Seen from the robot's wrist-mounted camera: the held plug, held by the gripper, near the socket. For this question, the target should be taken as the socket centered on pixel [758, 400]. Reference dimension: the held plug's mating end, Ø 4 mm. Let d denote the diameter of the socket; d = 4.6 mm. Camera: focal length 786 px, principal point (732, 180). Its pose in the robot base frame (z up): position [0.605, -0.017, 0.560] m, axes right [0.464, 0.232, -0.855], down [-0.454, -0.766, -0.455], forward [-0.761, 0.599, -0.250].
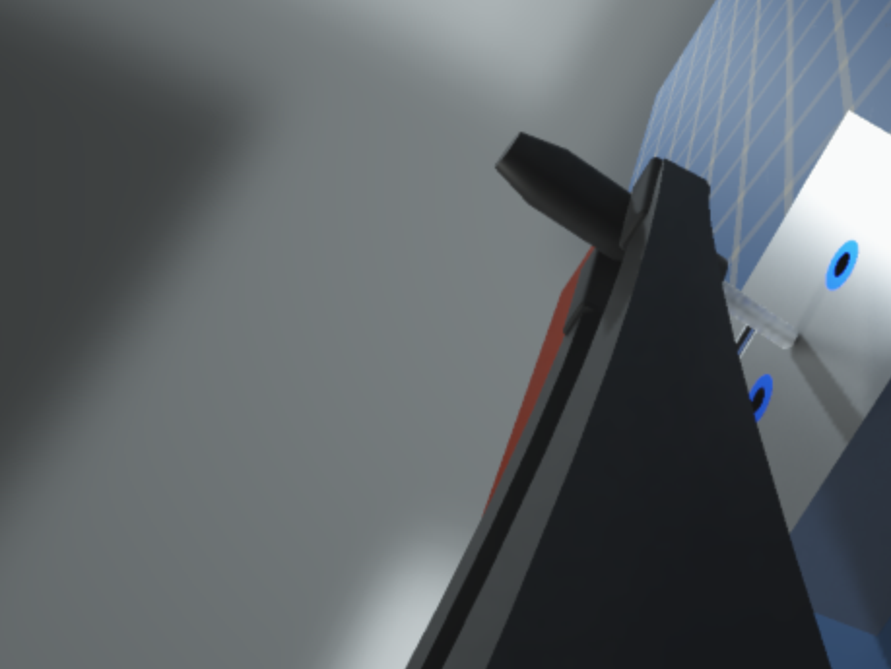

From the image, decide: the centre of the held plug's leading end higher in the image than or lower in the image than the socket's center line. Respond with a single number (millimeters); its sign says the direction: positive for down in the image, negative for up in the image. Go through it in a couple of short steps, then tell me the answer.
Leading end at (791, 340), socket at (758, 400)
Gap along the axis ≈ 0.4 mm
Pushed straight in, it lands at (793, 341)
Its miss has a component of 68.5 px up in the image
Scale that way ≈ 6.05 px/mm
Offset = 68.5 / 6.05 = 11.3 mm
Final answer: -11.3
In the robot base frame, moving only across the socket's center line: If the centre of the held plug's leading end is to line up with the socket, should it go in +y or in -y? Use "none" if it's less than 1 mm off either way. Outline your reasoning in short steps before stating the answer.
Move down in the image ≈ 11.3 mm, along [-0.45, -0.89, 0.00]
Move away from the camera ≈ 3.9 mm, along [-0.89, 0.45, 0.00]
y: 11.3 × -0.89 + 3.9 × 0.45 = -8.3 mm
Final answer: -y
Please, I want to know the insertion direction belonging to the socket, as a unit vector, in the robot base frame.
[0.00, 0.00, -1.00]
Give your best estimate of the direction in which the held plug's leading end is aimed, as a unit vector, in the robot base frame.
[-0.14, -0.07, -0.99]
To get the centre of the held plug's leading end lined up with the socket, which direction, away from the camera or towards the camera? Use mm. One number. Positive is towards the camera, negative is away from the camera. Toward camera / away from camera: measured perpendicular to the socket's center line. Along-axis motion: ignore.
-3.9
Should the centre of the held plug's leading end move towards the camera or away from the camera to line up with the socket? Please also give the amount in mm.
Away, 3.9 mm
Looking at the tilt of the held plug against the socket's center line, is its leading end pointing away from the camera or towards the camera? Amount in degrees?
Away, 5°
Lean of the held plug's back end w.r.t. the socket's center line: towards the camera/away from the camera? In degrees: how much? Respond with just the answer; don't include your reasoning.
Towards, 5°
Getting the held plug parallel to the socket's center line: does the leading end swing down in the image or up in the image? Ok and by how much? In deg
Up, 7°
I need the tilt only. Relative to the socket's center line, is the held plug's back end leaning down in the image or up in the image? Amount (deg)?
Up, 7°
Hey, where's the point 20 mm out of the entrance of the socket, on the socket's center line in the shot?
(654, 352)
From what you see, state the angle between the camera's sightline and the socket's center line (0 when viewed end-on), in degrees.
67°
